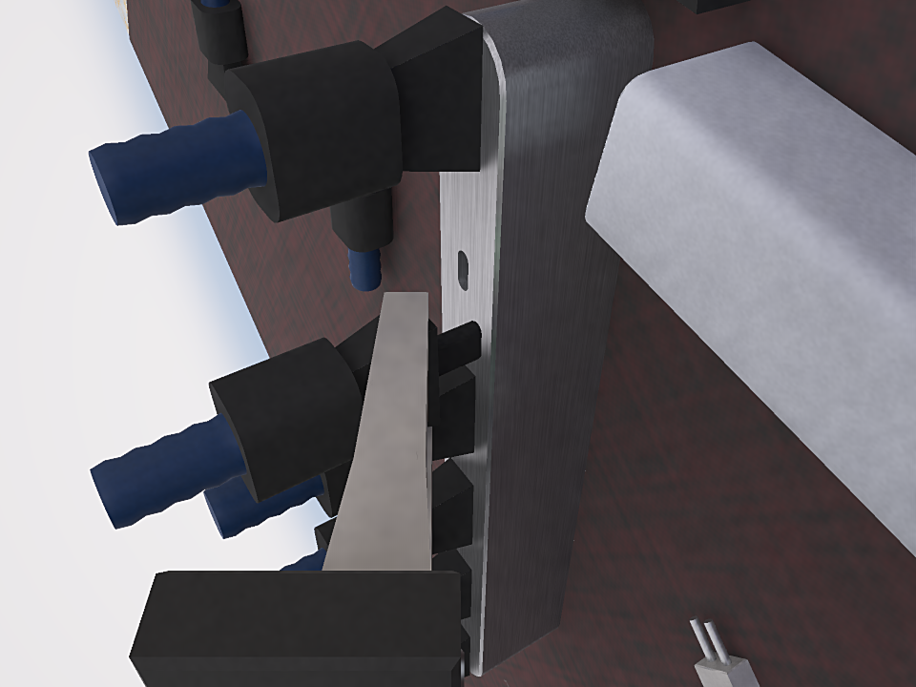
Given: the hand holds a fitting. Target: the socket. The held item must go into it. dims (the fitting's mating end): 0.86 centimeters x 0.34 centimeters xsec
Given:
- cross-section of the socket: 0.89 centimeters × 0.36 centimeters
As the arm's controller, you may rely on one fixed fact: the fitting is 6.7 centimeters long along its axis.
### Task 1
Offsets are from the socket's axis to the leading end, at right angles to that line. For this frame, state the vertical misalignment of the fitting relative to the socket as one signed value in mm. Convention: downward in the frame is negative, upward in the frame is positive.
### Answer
-12.8 mm

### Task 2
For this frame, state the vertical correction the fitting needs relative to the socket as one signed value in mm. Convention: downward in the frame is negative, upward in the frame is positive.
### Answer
+12.8 mm

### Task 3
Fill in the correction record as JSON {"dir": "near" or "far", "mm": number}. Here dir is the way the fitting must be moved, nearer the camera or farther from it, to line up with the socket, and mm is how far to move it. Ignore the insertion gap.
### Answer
{"dir": "far", "mm": 2.8}
